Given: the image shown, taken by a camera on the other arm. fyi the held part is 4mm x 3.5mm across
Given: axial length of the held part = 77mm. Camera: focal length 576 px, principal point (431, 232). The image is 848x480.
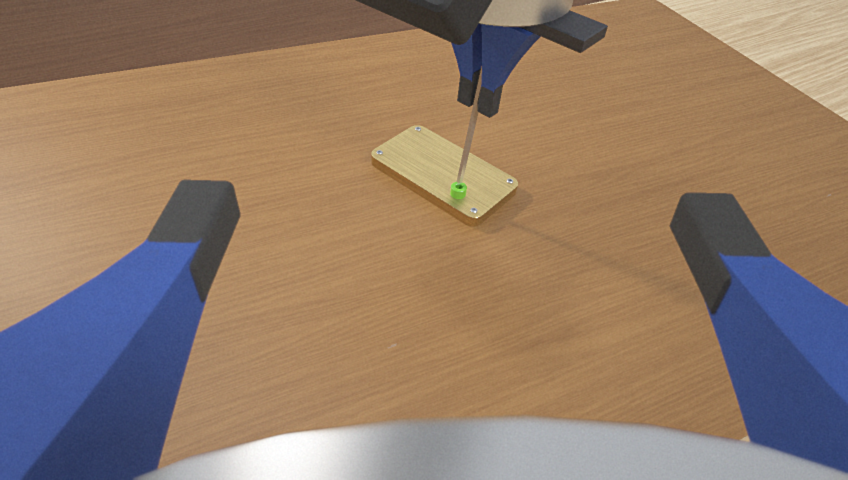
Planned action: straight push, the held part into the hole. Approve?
No. Swing the held part's top 3° left, pivoting on its tip. Move the held part 1.7 mm toward the camera. Then slide it straight in.

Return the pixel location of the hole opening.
(459, 186)

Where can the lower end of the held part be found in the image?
(459, 181)

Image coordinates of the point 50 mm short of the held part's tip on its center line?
(475, 110)

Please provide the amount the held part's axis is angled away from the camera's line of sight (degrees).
48°

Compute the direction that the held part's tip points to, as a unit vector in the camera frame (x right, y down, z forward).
[-0.13, 0.67, 0.73]

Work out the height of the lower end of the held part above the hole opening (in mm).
2.1 mm

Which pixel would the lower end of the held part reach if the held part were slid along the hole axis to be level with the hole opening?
(459, 184)

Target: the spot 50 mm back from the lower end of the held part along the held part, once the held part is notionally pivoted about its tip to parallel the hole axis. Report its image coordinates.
(470, 107)
